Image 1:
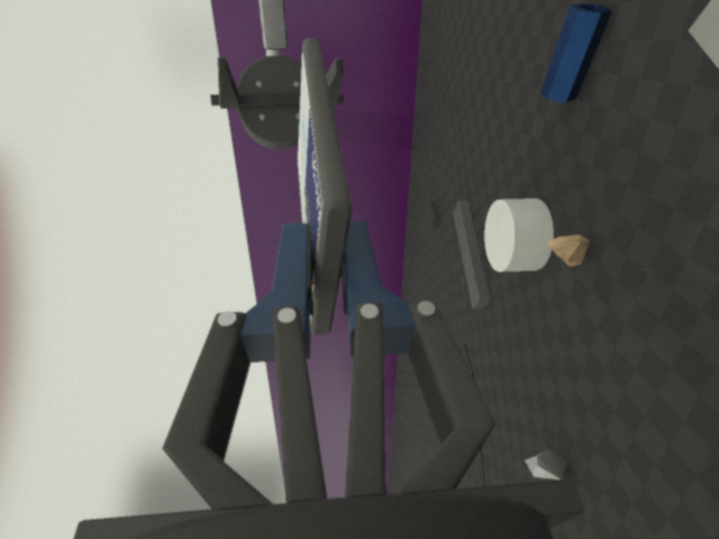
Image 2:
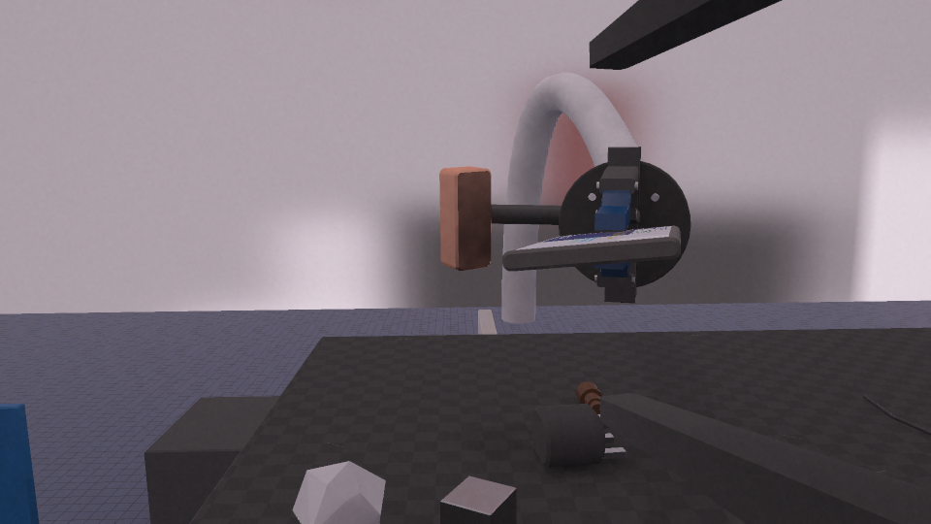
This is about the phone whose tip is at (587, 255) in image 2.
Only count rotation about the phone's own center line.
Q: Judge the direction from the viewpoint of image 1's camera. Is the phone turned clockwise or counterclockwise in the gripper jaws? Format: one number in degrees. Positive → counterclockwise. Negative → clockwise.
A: -7
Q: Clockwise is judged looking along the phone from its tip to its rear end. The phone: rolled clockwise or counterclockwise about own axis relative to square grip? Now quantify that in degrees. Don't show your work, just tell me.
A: 7° counterclockwise
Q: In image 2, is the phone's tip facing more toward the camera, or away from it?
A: Toward
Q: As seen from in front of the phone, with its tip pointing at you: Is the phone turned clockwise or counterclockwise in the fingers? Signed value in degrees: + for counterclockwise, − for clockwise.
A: +7
